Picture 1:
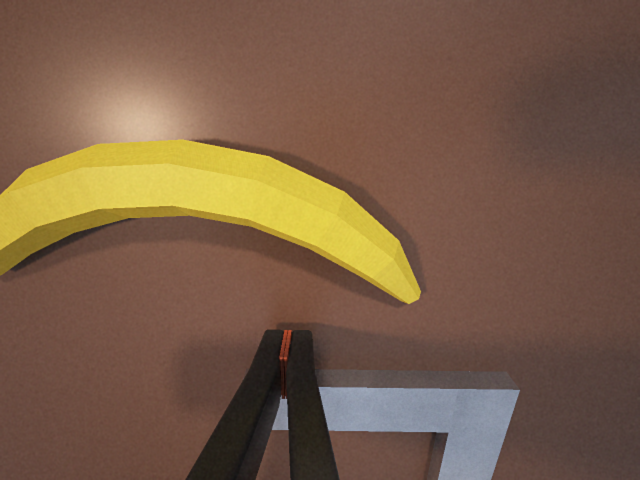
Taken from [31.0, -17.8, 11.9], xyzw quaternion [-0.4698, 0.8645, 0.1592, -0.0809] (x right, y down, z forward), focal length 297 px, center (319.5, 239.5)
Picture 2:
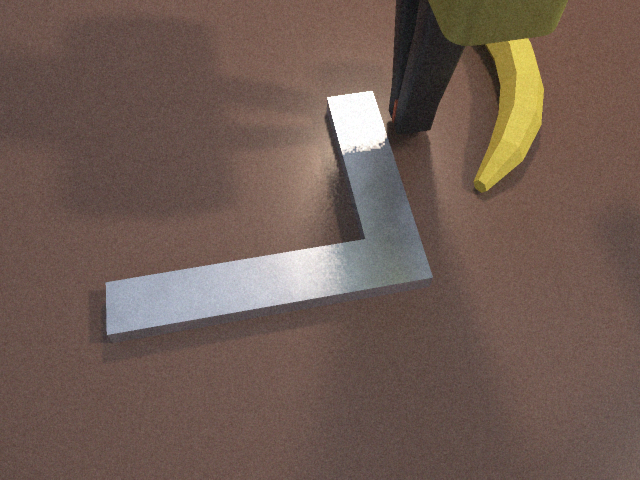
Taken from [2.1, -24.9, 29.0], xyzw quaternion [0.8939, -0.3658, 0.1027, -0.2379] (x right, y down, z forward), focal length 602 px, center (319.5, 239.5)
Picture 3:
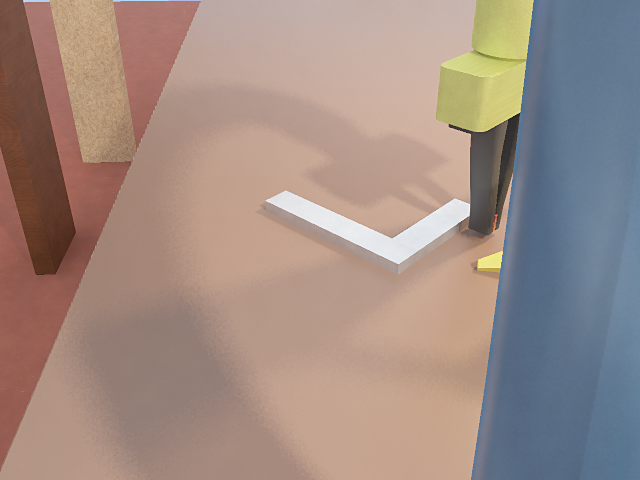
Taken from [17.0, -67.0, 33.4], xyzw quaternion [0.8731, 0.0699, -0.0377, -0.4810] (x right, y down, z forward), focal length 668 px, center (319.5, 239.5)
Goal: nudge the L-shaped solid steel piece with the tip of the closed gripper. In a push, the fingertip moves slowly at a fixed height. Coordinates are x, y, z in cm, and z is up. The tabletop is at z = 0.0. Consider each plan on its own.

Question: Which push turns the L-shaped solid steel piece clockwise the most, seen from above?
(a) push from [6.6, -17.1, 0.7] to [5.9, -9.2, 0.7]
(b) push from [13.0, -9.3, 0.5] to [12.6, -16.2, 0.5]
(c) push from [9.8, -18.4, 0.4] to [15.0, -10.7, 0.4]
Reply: (a)

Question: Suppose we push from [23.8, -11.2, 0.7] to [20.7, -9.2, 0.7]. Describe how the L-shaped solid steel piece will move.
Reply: It slides, and turns counterclockwise by about 10° (seen from above).

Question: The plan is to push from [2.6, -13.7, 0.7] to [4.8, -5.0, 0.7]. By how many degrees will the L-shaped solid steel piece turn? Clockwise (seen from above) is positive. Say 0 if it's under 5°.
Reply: 26

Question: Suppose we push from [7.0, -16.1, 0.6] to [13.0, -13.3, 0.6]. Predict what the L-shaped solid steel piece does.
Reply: It slides along with almost no turn.

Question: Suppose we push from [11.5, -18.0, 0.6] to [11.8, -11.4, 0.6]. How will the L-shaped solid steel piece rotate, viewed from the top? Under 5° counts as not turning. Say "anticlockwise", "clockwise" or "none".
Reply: clockwise

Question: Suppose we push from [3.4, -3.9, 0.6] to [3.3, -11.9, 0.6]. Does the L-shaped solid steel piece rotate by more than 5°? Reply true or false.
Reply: true

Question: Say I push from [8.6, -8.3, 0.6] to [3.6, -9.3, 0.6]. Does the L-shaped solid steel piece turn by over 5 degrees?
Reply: Yes

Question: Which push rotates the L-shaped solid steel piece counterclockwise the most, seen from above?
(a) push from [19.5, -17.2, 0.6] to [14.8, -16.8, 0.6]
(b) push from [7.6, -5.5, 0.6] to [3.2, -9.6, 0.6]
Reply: (b)

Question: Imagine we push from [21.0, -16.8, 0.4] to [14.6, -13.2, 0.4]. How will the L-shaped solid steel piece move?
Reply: It slides along with almost no turn.

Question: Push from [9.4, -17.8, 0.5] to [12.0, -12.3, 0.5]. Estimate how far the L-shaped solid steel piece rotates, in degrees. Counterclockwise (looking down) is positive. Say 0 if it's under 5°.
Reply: -8
